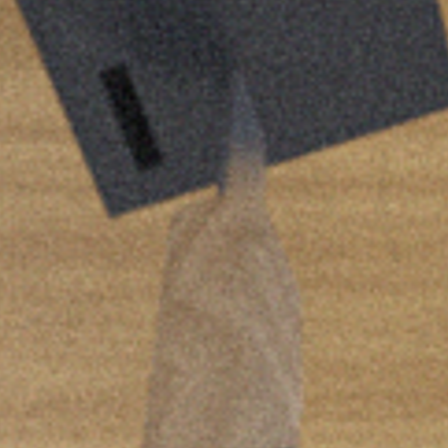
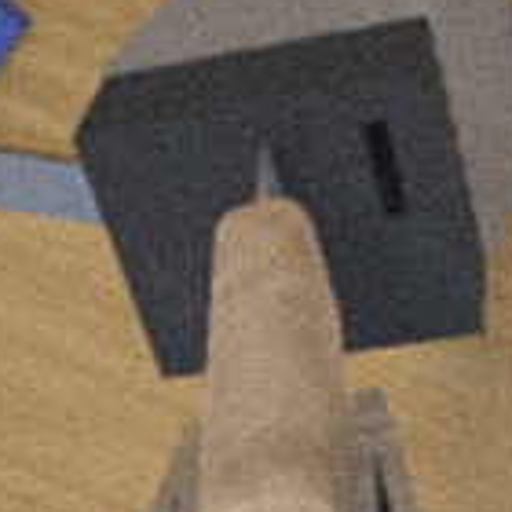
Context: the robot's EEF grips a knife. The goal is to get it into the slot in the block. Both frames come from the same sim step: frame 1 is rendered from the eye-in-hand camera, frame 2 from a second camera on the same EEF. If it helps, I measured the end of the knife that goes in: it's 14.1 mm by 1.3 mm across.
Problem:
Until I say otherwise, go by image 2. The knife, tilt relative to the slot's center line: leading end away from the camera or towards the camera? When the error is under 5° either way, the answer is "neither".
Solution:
away
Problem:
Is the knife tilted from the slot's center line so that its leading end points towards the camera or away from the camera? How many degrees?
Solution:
9° away
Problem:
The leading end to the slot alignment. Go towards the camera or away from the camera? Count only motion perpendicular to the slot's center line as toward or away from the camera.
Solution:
towards
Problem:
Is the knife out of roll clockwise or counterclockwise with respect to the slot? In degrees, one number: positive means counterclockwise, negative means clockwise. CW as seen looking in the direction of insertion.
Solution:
+1
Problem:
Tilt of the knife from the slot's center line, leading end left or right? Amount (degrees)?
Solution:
7° left
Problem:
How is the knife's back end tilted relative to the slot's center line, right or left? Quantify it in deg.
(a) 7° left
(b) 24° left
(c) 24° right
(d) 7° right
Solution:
d
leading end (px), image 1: (248, 101)
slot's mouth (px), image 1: (132, 119)
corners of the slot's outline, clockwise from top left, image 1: (98, 72), (125, 63), (164, 164), (138, 172)
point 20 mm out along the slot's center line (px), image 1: (137, 188)
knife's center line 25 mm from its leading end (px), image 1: (240, 212)
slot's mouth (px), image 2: (385, 170)
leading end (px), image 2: (274, 176)
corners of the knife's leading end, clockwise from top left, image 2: (262, 144), (267, 143), (286, 208), (282, 209)
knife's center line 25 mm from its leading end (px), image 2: (277, 245)
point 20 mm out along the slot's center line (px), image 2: (375, 241)
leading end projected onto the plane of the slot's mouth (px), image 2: (275, 173)
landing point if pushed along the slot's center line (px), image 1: (247, 98)
